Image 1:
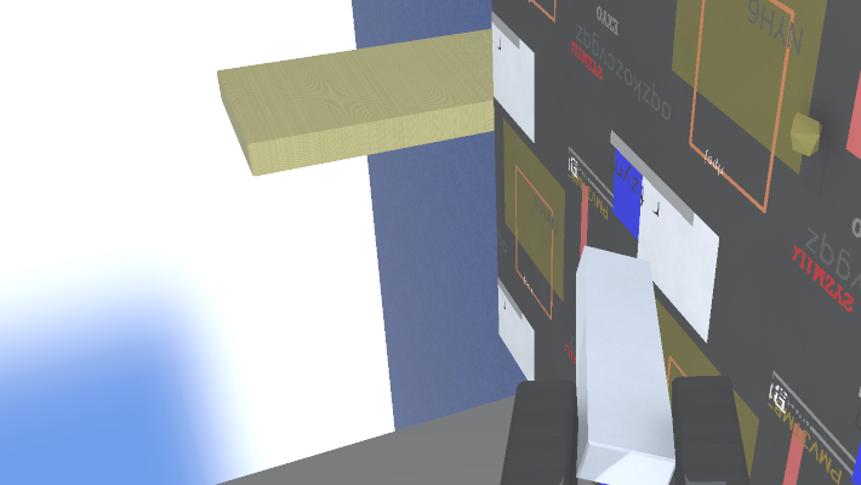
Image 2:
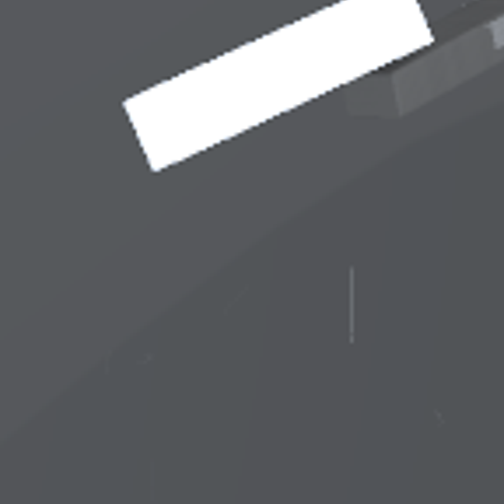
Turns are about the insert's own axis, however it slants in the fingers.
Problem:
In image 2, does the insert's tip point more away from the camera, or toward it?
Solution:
Toward
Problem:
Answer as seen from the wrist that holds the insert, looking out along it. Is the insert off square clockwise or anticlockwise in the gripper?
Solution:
Clockwise
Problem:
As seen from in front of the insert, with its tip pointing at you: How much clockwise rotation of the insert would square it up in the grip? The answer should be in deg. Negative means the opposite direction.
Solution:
+18.2
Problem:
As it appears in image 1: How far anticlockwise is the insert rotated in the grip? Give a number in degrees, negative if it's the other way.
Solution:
-18.2
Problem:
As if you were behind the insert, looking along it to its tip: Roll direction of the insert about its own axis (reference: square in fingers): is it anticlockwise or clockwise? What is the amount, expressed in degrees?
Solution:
18.2° clockwise
